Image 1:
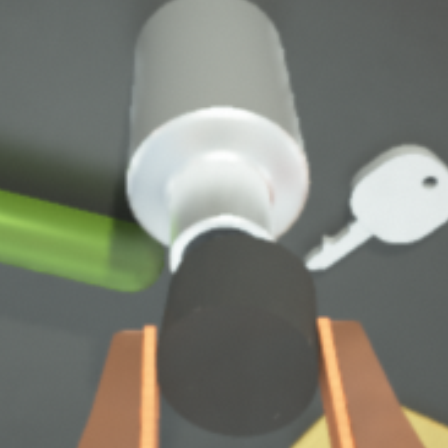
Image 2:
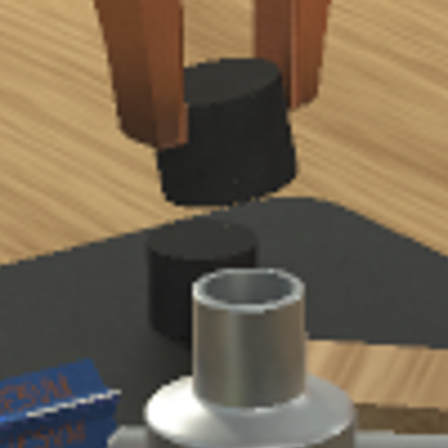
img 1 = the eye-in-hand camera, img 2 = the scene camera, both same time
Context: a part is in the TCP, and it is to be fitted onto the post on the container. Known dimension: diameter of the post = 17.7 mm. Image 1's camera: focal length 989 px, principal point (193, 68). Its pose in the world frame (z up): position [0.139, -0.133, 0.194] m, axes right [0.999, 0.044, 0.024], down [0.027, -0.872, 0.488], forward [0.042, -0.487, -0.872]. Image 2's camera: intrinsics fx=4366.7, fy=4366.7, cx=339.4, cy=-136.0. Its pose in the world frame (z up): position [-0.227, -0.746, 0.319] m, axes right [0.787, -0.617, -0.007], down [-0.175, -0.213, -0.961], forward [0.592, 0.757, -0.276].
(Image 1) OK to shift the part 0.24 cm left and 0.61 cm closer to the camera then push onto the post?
Not yet. That move goes the wrong way. Tilt the part's tail end 6° right and 7° farther from the camera, pivoting on its leading end. Shift the part 0.24 cm left and 0.61 cm farther from the camera. Then guide it straight on.
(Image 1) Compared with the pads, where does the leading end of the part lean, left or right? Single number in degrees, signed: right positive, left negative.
7
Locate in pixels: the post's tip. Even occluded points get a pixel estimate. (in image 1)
(223, 261)
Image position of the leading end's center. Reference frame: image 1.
(242, 296)
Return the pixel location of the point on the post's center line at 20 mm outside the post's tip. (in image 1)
(230, 352)
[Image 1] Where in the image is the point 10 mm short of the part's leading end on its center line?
(238, 339)
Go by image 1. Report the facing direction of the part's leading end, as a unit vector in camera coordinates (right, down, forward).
[0.09, -0.38, 0.92]
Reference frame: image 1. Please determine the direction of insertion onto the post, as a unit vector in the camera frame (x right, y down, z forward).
[-0.02, -0.49, 0.87]
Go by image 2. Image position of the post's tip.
(248, 287)
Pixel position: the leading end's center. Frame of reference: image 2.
(230, 183)
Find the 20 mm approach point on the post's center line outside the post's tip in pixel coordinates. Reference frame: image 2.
(246, 166)
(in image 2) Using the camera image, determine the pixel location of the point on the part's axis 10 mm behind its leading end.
(219, 123)
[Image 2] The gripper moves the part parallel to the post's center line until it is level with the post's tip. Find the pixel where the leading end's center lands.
(232, 273)
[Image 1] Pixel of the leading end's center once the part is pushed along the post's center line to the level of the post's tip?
(236, 230)
